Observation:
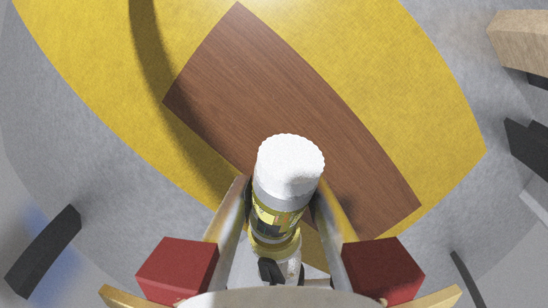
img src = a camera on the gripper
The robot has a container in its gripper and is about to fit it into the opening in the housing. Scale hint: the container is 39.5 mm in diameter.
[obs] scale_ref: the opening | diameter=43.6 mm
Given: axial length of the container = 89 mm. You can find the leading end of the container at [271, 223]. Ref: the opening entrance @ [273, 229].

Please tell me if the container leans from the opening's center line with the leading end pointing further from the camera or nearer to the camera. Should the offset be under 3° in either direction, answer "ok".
further
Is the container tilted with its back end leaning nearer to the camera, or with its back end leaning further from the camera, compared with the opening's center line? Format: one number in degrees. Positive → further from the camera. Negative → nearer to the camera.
-14
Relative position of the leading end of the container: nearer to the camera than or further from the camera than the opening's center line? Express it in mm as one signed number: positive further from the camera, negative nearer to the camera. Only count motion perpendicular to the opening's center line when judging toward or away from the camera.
-5
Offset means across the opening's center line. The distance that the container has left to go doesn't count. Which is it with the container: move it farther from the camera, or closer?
Move it farther from the camera, 5 mm.
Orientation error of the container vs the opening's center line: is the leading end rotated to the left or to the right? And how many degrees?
left, 12°
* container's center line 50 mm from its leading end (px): [280, 193]
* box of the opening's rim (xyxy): [251, 212, 296, 248]
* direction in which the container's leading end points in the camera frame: [-0.16, 0.69, 0.70]
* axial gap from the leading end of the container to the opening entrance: 17 mm
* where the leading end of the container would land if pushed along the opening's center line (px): [273, 234]
